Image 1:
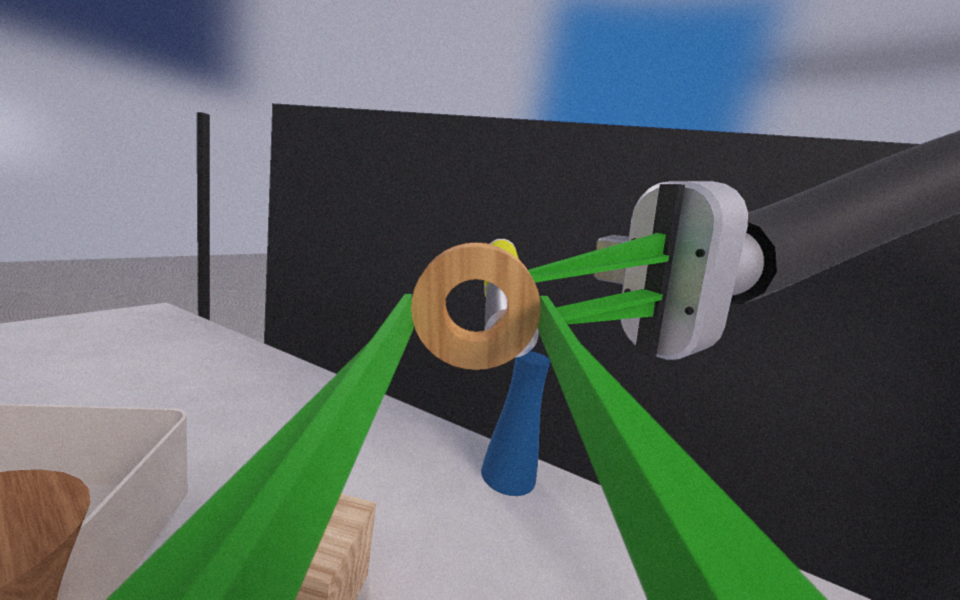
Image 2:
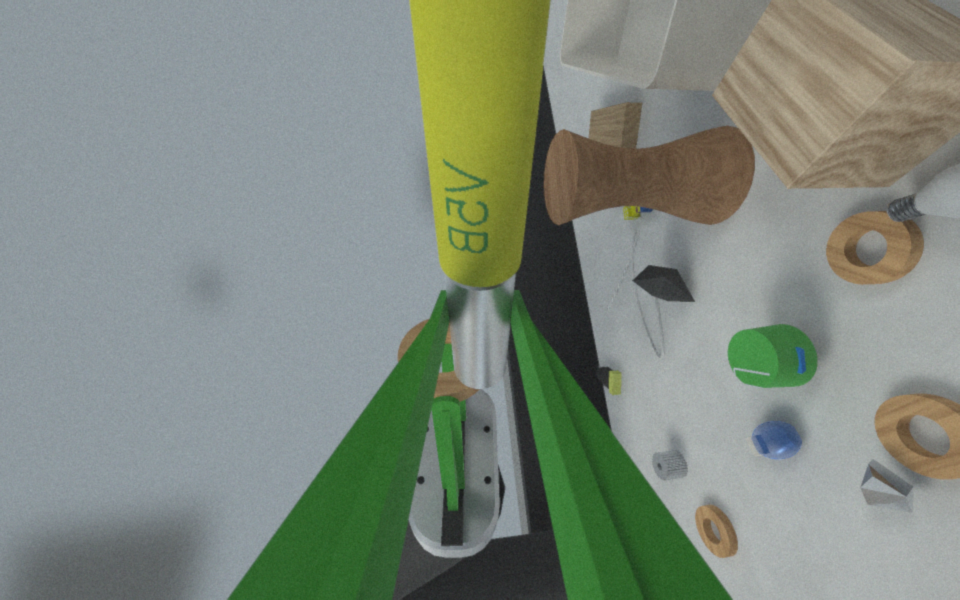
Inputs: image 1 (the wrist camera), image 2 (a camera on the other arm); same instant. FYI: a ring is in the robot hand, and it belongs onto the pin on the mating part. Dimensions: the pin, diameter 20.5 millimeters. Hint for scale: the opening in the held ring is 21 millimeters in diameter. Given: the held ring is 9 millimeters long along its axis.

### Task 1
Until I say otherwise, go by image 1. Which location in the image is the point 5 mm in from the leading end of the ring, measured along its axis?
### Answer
(476, 307)
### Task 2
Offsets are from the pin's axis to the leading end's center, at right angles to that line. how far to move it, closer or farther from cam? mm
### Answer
farther, 16.0 mm
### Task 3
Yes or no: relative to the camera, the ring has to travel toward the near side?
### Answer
No
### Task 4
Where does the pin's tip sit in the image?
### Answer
(511, 335)
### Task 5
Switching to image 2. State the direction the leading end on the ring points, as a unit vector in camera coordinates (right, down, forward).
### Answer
[0.02, -0.66, -0.75]
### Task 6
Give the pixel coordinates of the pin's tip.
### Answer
(479, 367)
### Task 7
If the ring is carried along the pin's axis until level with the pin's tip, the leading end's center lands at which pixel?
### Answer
(443, 340)
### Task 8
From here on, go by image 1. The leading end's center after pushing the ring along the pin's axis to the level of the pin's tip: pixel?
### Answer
(477, 295)
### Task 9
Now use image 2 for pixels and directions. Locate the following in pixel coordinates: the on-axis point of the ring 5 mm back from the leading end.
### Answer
(445, 357)
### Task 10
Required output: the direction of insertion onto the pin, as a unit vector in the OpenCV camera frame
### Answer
[0.00, -0.64, -0.77]
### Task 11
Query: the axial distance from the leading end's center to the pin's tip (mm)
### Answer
8.7 mm
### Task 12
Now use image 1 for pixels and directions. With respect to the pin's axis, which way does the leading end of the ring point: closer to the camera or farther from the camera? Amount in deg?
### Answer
Farther, 1°
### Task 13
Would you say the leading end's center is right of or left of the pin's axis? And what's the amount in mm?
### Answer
Left, 12.3 mm
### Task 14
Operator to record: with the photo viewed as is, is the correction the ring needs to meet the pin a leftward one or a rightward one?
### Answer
Rightward
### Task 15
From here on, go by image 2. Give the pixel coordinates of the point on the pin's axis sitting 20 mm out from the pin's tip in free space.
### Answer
(479, 390)
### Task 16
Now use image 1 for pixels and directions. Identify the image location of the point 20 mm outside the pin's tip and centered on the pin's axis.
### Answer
(514, 360)
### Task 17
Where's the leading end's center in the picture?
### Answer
(476, 303)
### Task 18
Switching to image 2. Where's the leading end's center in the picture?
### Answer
(444, 351)
